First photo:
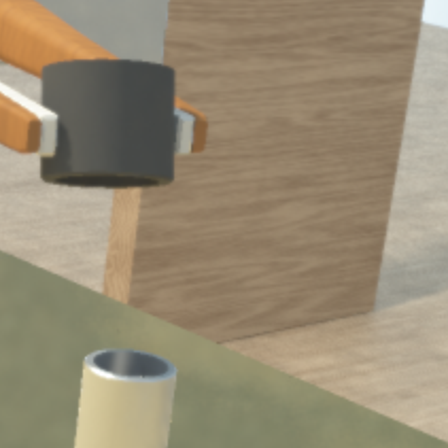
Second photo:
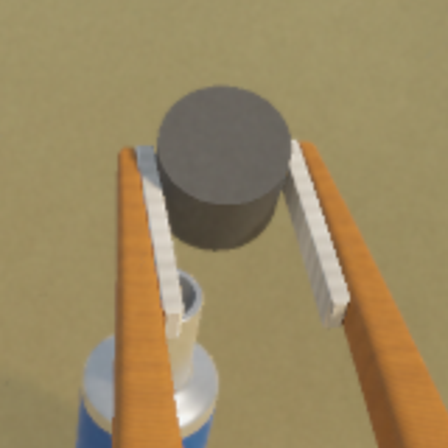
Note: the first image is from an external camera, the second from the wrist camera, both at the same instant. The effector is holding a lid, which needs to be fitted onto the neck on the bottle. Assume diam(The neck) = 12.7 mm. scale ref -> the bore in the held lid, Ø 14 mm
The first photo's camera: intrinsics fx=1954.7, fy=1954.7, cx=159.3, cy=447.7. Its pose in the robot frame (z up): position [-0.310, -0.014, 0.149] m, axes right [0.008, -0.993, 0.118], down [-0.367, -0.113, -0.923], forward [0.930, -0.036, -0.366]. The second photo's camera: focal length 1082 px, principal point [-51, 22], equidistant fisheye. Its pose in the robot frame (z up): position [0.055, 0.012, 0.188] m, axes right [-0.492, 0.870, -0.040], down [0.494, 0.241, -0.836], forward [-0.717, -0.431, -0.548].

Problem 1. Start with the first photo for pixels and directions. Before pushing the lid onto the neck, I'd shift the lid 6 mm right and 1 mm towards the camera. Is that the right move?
Not yet. Tilt the lid's tail end 6° right and 20° towards the camera, pivoting on its leading end. Then make that move, and push it straight on.

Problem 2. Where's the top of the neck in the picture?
[130, 363]

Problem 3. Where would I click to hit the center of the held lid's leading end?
[107, 181]

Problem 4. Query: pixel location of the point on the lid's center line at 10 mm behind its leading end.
[108, 105]

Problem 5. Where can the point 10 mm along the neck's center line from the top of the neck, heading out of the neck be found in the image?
[139, 294]

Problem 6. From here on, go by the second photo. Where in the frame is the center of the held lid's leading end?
[214, 194]

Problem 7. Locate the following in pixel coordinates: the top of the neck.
[163, 294]

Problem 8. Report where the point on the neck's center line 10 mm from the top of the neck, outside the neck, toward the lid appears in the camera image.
[169, 249]

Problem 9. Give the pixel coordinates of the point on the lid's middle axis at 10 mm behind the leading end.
[221, 160]

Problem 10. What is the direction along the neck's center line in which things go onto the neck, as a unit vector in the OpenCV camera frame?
[0.04, 0.84, 0.55]

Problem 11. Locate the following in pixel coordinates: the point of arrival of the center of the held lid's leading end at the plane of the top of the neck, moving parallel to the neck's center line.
[195, 311]

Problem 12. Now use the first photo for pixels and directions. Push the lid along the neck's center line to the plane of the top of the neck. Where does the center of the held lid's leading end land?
[87, 355]
